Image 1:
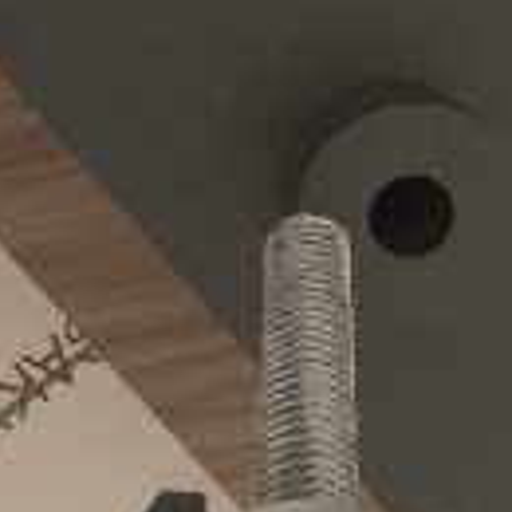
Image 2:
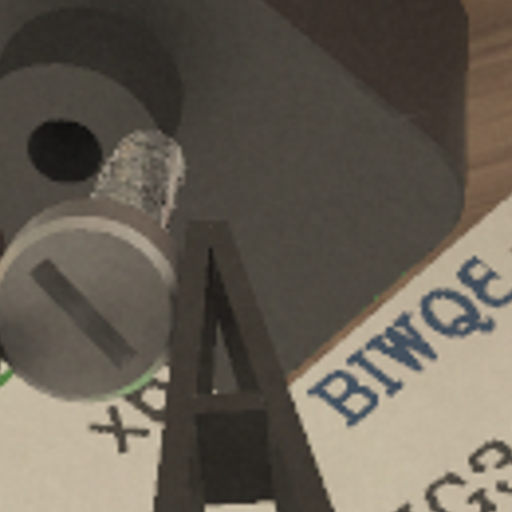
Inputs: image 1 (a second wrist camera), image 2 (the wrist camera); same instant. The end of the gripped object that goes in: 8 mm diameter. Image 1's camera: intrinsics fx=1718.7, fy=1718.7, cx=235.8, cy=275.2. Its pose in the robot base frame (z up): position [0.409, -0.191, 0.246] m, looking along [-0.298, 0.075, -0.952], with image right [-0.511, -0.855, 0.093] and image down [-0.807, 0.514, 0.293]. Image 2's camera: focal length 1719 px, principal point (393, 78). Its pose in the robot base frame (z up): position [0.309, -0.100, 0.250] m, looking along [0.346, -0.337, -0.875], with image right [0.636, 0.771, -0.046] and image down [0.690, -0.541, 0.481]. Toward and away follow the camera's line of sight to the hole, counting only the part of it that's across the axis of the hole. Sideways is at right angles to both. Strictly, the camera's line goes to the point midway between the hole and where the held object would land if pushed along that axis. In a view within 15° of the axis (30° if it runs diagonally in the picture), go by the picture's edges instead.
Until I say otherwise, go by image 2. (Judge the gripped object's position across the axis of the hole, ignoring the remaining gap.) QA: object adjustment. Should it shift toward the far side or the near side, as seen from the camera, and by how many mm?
Far side, 6.2 mm
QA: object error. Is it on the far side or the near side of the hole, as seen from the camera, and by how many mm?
Near side, 6.2 mm
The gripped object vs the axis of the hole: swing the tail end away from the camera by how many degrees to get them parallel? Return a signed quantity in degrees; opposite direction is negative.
19
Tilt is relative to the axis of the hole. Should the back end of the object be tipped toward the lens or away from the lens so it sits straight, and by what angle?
Away from the lens, 19°
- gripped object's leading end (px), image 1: (307, 248)
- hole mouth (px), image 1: (411, 217)
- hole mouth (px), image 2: (64, 151)
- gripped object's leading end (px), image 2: (149, 165)
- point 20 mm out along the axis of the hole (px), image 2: (21, 255)
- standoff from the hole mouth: 6.5 mm
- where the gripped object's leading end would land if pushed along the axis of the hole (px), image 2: (159, 134)
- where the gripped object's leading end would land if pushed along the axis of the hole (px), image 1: (298, 229)
